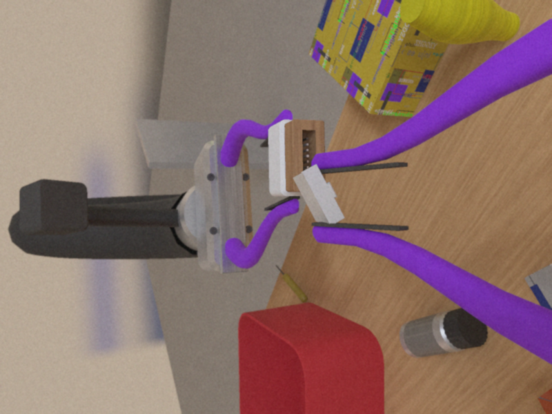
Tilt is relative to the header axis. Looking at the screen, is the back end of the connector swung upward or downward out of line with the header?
upward
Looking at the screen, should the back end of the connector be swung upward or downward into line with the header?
downward
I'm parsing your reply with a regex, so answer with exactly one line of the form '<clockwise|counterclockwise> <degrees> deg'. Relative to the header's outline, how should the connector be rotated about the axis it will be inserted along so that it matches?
clockwise 27 deg
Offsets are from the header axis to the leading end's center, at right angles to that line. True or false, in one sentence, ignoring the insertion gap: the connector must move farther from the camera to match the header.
True, it must move farther from the camera.
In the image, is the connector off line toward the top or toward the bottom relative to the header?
Toward the bottom
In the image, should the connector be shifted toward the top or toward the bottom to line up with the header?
Toward the top
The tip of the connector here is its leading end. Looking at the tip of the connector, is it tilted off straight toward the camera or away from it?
Away
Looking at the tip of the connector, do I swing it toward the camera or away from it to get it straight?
Toward
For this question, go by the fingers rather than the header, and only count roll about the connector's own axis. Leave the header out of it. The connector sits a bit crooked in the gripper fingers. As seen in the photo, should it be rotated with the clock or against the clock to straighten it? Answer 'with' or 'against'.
with
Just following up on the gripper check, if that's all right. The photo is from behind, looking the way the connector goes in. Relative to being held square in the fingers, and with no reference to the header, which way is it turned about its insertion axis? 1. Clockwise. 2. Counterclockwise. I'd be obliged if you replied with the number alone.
2
